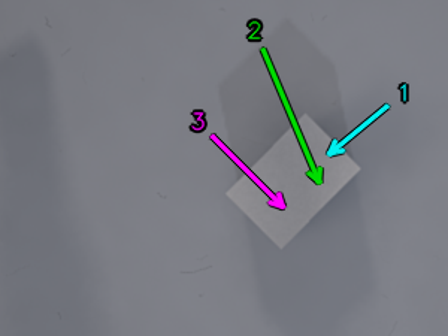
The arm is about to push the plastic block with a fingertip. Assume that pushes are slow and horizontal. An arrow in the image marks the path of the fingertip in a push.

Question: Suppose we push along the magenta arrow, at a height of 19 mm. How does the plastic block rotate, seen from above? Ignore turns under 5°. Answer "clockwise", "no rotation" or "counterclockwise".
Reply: counterclockwise
